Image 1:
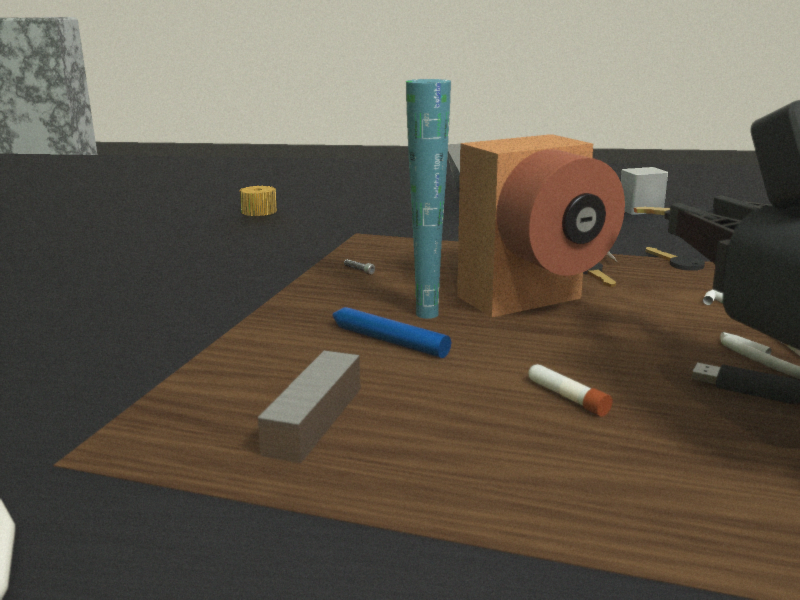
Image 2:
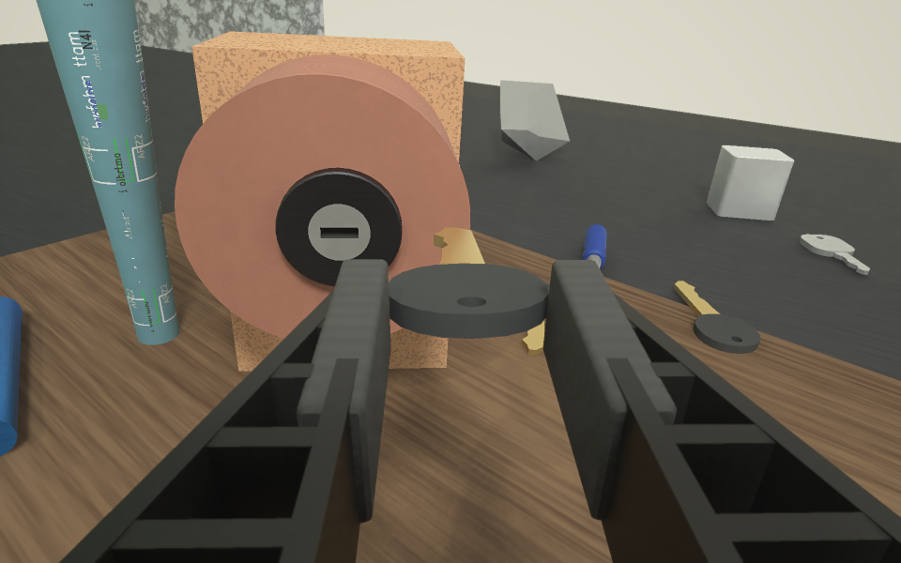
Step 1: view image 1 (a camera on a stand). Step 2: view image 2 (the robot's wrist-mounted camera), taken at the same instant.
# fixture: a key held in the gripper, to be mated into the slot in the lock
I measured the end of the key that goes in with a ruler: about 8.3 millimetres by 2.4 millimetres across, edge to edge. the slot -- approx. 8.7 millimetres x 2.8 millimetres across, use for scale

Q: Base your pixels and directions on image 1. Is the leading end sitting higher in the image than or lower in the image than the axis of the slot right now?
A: higher

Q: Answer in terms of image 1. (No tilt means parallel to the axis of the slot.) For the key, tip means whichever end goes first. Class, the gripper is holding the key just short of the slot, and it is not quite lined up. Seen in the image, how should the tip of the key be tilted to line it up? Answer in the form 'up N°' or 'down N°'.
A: up 9°

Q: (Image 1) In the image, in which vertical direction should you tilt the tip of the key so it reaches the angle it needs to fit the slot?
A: Up

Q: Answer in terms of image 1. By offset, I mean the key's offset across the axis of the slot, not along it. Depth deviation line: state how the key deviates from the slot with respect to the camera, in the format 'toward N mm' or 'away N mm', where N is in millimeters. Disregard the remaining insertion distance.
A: away 21.0 mm

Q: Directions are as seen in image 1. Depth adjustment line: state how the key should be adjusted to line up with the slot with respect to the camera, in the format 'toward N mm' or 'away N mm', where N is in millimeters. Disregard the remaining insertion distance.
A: toward 21.0 mm

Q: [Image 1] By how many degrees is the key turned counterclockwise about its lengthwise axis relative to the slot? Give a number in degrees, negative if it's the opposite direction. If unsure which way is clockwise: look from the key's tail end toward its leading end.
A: 2

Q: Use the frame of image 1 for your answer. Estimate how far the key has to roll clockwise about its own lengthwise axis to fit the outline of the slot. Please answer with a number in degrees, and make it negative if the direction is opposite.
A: 2

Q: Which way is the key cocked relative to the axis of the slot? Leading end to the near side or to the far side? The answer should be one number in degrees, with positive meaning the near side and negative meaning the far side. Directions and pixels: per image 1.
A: -6

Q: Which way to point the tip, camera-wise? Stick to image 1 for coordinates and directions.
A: Toward the camera.
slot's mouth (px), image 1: [586, 219]
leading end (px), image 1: [635, 209]
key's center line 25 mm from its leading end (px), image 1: [666, 211]
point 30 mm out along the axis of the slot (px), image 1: [622, 232]
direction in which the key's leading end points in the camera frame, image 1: [-0.40, -0.15, 0.90]
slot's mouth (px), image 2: [339, 232]
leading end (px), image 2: [450, 233]
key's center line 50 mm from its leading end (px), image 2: [472, 317]
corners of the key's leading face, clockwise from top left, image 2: [444, 227], [456, 227], [456, 238], [444, 238]
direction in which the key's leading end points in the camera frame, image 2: [-0.06, -0.31, 0.95]
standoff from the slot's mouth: 12.4 mm
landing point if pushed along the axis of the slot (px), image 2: [445, 211]
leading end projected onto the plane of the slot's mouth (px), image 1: [620, 204]
